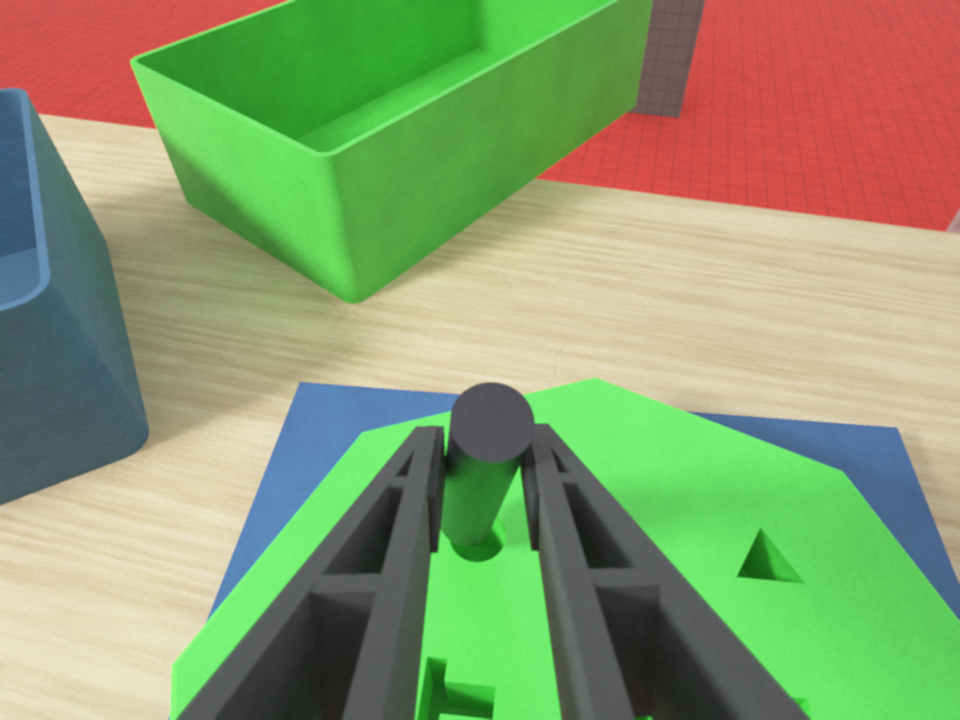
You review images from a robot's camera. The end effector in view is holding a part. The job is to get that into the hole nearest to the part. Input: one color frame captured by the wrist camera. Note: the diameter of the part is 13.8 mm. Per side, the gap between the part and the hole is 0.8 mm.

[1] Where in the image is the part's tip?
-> [466, 518]

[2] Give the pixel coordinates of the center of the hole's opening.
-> [477, 535]

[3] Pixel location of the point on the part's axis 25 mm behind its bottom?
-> [473, 492]

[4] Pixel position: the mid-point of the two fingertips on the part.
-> [482, 448]

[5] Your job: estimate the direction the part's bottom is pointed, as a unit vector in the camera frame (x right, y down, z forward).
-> [-0.09, 0.44, 0.89]

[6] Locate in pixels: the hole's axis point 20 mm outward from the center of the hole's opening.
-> [476, 496]

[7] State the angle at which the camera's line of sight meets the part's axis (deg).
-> 13

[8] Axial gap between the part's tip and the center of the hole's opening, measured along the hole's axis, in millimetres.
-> 10.1 mm

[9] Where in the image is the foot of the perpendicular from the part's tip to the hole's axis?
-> [476, 516]

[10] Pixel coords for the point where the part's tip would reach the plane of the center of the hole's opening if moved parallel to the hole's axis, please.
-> [467, 537]

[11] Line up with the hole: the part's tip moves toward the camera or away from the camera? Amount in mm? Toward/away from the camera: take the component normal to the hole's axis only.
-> 0.4 mm away

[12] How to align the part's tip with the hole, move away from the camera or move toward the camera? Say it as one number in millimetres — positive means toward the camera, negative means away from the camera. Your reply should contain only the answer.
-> -0.4

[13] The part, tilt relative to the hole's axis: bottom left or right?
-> left

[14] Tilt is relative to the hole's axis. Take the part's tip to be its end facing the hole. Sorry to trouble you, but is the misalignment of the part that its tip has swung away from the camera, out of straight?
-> Yes

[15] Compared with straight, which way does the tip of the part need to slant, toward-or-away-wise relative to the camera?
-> Toward the camera
